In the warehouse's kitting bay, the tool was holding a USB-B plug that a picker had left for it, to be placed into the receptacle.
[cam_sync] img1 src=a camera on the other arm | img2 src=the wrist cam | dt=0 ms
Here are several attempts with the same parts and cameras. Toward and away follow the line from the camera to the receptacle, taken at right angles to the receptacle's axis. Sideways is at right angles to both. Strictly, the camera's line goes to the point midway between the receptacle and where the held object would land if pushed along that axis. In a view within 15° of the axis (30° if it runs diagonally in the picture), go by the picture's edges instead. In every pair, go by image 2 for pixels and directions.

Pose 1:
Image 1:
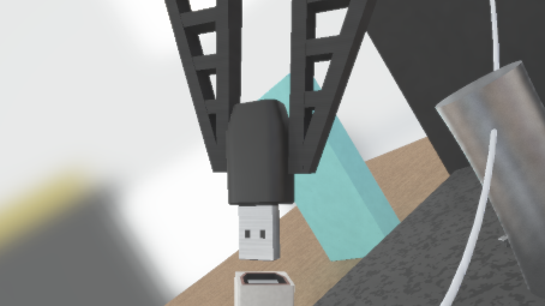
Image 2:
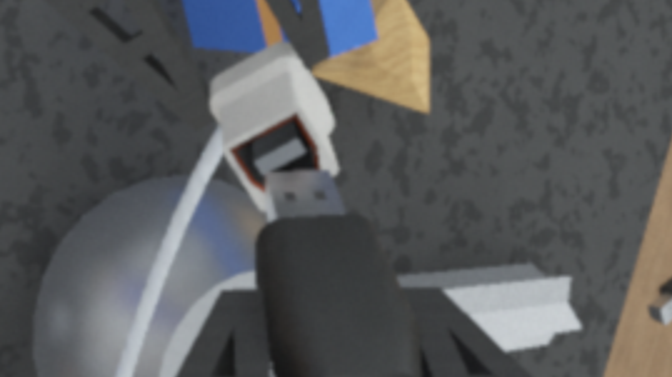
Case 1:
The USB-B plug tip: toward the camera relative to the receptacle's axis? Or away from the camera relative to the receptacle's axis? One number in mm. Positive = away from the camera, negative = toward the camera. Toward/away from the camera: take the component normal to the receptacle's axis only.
3.5
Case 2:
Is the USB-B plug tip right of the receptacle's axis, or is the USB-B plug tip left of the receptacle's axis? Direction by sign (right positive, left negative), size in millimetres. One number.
1.1
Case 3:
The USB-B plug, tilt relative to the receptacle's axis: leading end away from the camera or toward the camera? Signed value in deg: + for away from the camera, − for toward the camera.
-5.9
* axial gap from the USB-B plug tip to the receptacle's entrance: 3.5 mm

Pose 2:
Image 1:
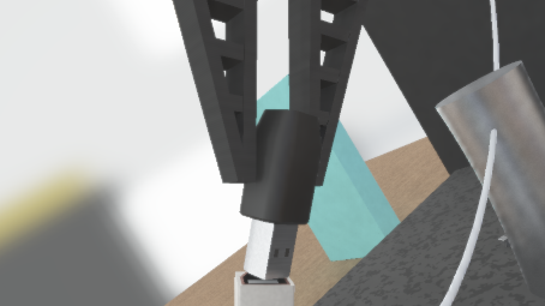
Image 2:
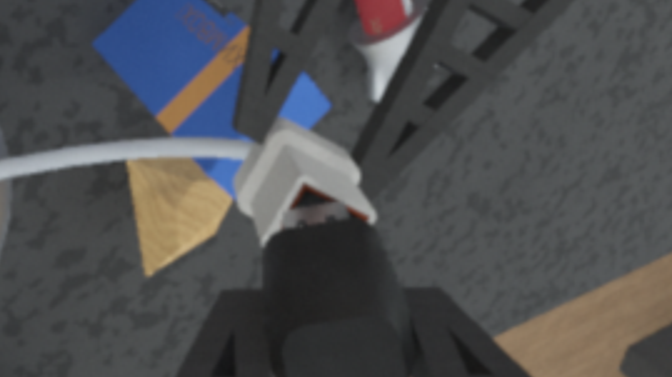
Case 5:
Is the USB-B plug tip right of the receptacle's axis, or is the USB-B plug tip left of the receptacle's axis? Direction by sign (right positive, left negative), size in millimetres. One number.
-0.3
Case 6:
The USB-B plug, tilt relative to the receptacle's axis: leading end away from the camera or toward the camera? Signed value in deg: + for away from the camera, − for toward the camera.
6.7
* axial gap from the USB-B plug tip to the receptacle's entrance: 0.9 mm

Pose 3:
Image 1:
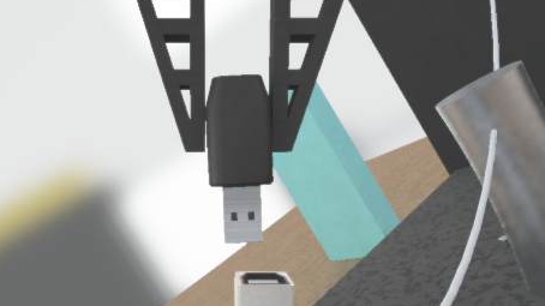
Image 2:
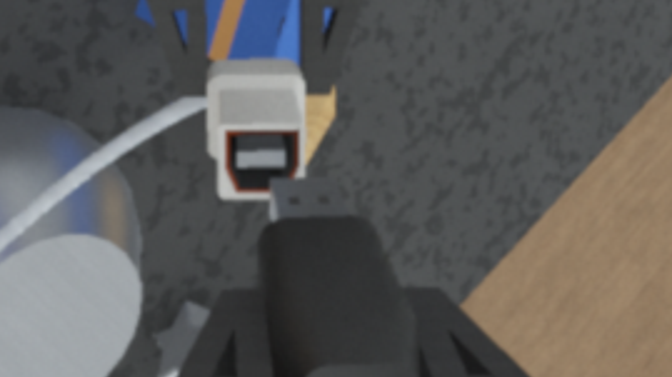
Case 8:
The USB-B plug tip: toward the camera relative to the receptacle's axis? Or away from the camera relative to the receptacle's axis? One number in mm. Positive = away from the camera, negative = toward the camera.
2.6
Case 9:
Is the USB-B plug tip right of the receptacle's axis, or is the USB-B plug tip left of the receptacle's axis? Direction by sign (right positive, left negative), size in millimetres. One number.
4.1
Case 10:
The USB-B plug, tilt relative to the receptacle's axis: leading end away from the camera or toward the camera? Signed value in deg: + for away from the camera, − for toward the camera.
-2.3
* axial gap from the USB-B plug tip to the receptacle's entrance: 7.9 mm

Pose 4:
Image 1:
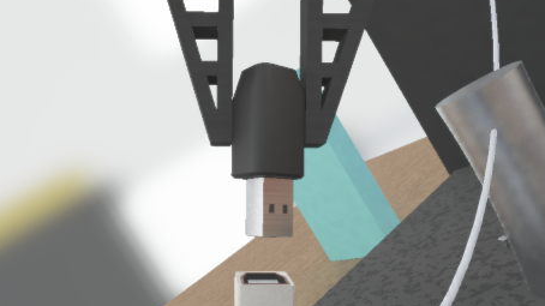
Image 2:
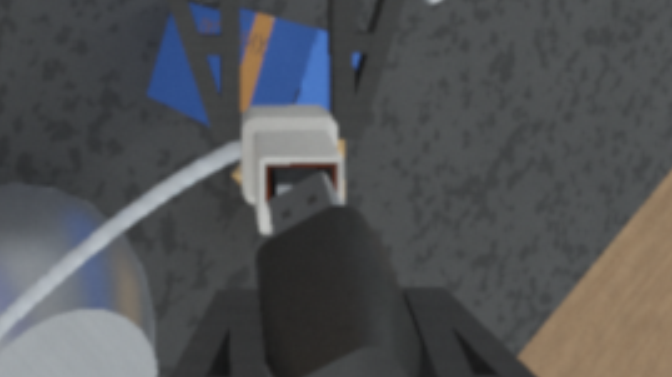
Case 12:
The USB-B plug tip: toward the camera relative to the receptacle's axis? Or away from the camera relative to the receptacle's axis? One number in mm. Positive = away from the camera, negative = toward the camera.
-2.0
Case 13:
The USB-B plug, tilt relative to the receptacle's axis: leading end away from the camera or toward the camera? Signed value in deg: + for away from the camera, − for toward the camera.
-6.8
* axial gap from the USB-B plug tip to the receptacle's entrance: 9.6 mm

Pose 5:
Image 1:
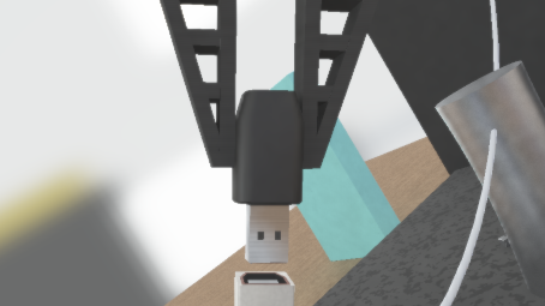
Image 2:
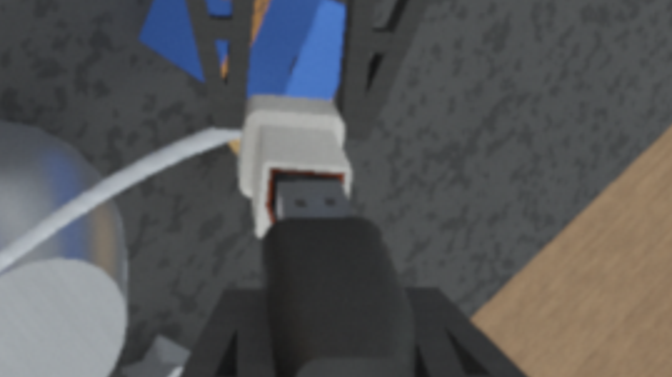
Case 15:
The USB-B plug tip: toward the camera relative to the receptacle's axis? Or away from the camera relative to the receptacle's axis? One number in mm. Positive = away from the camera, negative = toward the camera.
-1.5
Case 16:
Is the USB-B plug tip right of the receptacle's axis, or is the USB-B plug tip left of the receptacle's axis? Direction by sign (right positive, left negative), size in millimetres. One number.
0.6
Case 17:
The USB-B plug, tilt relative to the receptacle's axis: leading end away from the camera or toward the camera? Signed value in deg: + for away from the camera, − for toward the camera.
-1.9
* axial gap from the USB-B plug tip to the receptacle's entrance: 4.4 mm

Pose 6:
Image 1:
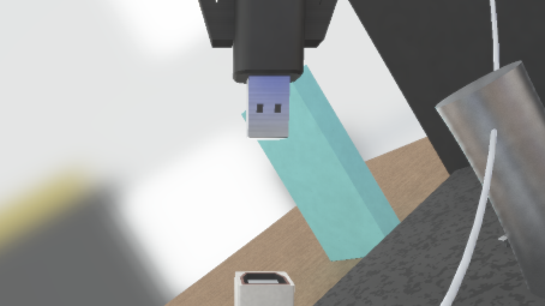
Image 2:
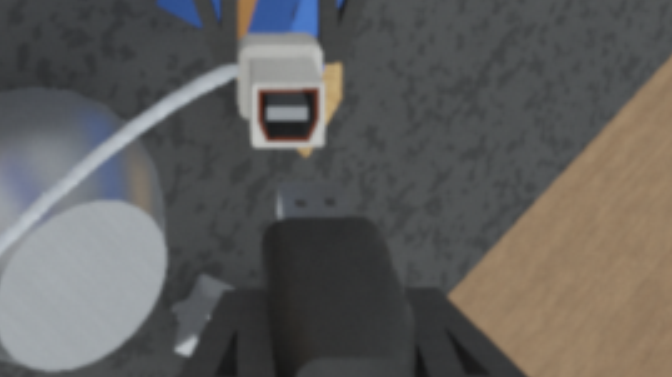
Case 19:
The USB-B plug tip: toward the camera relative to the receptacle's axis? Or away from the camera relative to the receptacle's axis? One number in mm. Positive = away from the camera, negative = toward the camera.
0.0
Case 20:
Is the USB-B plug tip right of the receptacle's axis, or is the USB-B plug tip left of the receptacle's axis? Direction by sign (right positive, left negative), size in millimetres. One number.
0.0
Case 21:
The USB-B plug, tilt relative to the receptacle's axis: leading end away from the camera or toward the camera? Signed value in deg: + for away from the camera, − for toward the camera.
0.0
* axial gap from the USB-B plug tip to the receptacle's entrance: 29.6 mm
